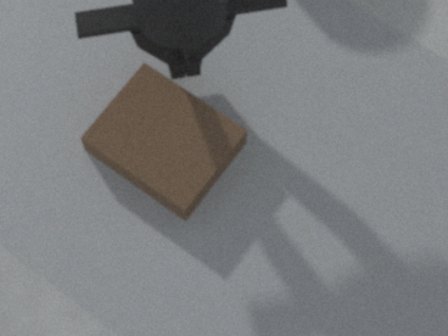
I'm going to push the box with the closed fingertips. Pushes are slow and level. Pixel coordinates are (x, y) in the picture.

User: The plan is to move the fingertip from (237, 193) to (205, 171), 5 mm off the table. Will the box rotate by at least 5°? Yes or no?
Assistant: No
